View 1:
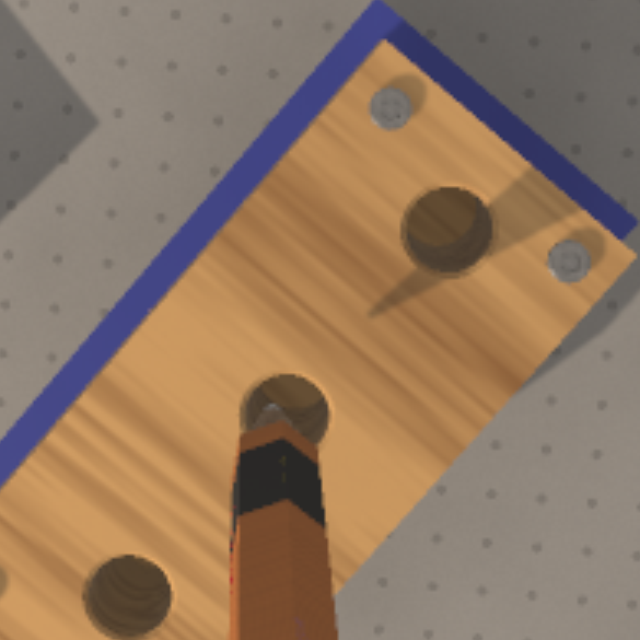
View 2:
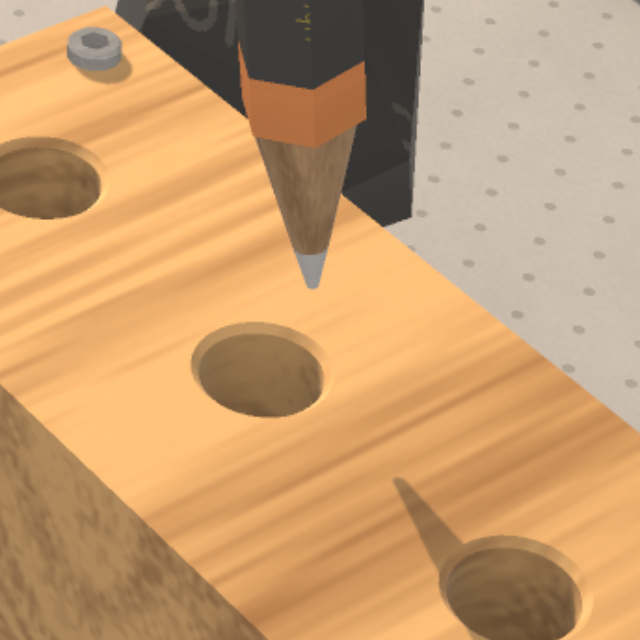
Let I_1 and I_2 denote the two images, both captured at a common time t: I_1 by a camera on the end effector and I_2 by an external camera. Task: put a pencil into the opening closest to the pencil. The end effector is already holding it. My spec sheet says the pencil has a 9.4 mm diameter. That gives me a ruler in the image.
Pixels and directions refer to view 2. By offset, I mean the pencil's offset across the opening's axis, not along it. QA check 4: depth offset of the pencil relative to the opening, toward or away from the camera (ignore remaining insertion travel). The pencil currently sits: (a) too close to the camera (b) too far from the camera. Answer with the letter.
b
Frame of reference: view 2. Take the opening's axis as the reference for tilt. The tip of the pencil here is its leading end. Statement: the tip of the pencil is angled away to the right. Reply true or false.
true
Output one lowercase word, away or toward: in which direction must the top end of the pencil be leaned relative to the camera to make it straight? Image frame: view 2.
away
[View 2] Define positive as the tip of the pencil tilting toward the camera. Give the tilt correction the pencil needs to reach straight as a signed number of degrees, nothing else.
2.7
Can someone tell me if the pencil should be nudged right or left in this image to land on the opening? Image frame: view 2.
It should be nudged left.
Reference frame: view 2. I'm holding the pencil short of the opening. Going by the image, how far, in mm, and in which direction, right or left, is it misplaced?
2.9 mm, right
